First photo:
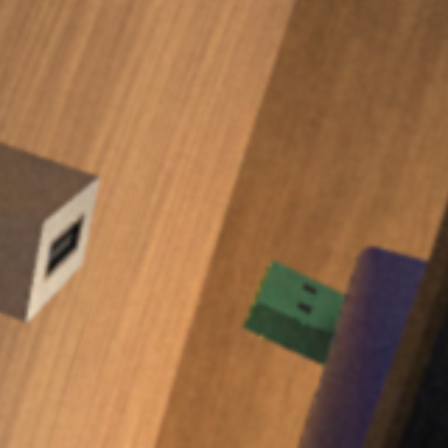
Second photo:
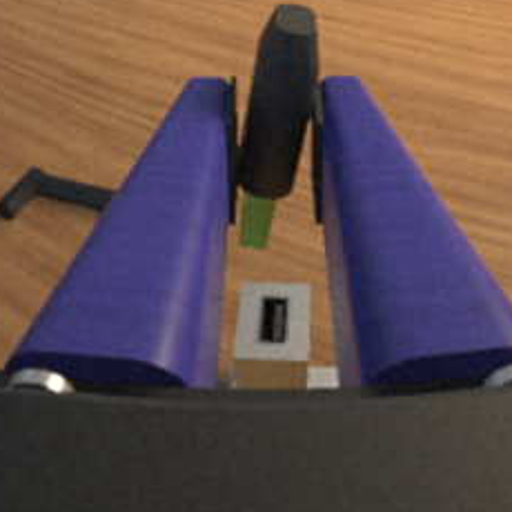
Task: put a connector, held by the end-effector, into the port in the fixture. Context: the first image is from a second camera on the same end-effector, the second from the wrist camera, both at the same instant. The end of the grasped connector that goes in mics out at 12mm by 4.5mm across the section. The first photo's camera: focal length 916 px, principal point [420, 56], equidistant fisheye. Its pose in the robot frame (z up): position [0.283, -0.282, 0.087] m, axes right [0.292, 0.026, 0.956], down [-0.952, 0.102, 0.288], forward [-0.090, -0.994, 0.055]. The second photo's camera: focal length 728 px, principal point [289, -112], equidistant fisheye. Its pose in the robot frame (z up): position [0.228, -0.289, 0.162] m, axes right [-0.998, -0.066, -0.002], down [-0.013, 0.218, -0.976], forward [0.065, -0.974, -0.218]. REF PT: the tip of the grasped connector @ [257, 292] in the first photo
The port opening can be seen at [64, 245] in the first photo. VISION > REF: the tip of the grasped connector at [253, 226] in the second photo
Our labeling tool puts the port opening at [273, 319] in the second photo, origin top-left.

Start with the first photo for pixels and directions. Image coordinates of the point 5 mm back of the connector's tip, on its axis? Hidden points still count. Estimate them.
[294, 309]
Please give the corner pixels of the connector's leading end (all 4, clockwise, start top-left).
[272, 257], [256, 298], [241, 328], [258, 285]
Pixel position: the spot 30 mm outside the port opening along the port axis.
[290, 318]
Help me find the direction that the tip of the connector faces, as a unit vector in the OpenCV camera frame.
[-0.89, -0.45, -0.08]
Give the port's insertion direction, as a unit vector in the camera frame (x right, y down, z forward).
[-0.96, -0.29, -0.06]
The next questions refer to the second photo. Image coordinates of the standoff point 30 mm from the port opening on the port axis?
[271, 198]
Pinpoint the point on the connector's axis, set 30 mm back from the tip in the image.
[284, 73]
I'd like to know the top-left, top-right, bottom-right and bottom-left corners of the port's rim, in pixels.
[263, 297], [287, 298], [285, 343], [258, 342]
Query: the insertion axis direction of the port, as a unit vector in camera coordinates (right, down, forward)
[0.00, 0.98, 0.22]
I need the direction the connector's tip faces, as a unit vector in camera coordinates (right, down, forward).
[-0.18, 0.96, 0.21]
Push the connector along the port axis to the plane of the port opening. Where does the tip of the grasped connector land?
[256, 325]
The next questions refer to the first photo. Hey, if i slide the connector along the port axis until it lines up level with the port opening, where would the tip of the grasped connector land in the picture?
[64, 228]
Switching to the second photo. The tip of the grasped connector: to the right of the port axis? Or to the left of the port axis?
left
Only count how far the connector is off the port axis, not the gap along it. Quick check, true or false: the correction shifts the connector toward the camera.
False
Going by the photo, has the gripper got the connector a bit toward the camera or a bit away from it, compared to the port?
A bit toward the camera, 2 mm.
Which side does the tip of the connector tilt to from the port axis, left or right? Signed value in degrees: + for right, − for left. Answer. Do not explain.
-10
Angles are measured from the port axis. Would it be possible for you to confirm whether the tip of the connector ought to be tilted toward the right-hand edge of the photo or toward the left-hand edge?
It ought to be tilted toward the right-hand edge.
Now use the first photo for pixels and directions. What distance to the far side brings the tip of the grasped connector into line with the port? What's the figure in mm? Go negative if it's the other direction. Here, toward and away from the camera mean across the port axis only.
+3
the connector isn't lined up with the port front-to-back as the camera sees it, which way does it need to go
back, away from the camera
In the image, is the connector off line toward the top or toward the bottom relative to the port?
Toward the top
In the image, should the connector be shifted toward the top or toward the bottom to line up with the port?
Toward the bottom
